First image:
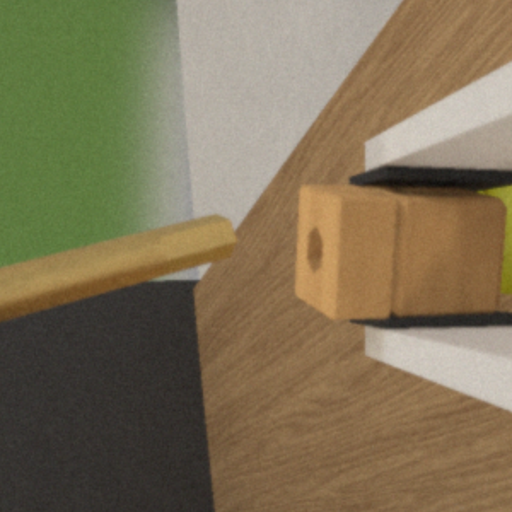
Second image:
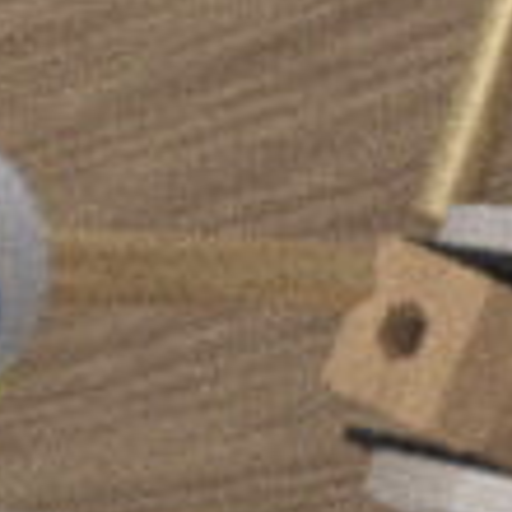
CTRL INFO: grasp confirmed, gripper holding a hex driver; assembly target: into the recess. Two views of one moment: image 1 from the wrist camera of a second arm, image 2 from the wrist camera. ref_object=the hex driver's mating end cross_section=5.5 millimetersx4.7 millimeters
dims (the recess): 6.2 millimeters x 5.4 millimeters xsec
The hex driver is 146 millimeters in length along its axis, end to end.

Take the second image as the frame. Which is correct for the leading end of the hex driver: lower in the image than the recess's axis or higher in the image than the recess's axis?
higher

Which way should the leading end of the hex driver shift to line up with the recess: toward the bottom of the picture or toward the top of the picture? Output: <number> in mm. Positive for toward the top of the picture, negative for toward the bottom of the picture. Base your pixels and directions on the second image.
-2.4

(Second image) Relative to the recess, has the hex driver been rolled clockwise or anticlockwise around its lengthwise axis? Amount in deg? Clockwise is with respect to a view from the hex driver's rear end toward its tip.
anticlockwise, 21.2 degrees

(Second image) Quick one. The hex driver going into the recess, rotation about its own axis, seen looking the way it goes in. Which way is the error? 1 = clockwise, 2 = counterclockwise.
2

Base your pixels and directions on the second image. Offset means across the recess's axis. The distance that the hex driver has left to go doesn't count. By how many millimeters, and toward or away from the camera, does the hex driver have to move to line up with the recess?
2.5 mm away from the camera.

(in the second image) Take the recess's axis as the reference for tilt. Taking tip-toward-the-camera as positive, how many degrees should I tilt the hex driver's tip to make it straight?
20.1 degrees

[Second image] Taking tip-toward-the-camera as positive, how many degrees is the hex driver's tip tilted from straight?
-20.1 degrees
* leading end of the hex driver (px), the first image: (225, 234)
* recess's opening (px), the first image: (314, 249)
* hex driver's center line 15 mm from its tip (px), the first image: (114, 264)
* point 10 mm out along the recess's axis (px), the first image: (237, 250)
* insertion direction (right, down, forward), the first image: [0.95, -0.02, 0.32]
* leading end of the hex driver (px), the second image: (353, 277)
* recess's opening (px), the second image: (402, 331)
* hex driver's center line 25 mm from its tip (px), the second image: (235, 273)
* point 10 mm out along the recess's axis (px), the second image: (338, 300)
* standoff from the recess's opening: 12.2 mm
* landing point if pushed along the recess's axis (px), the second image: (432, 315)
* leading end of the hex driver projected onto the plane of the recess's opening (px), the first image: (322, 234)

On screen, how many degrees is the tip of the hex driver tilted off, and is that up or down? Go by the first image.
12.1°, up

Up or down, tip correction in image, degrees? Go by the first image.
Down 12.1°
